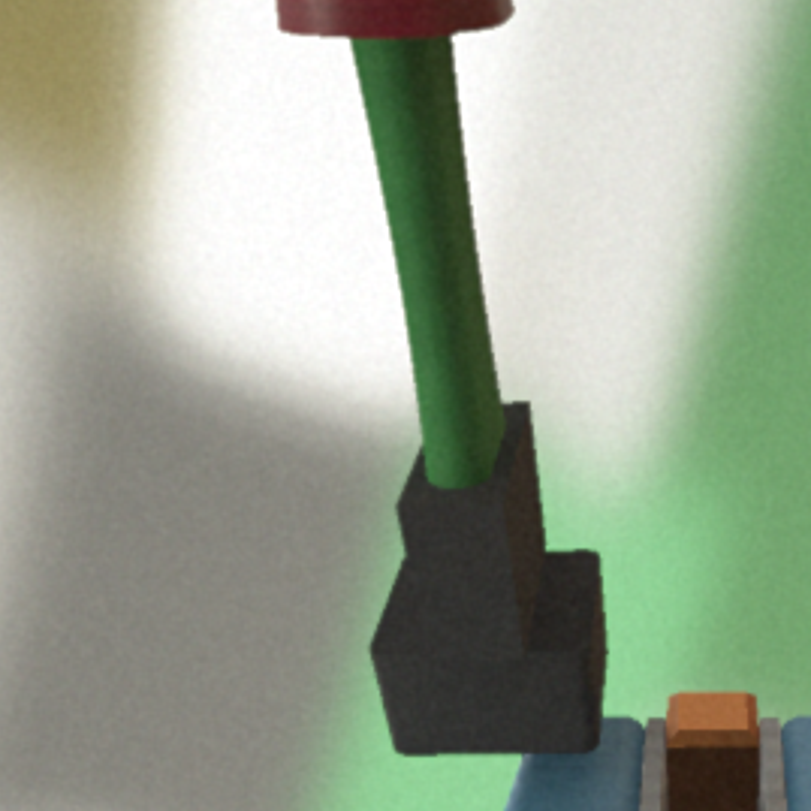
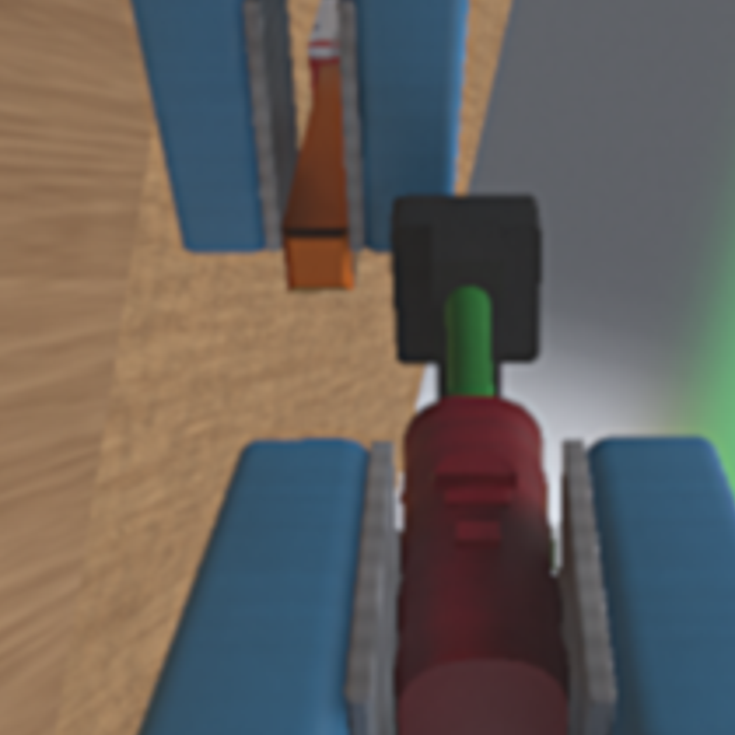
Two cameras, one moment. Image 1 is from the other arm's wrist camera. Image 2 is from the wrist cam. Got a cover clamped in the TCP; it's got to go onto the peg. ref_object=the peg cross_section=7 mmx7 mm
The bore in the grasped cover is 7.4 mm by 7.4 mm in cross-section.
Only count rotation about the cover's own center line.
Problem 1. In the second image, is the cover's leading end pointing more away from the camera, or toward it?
Away
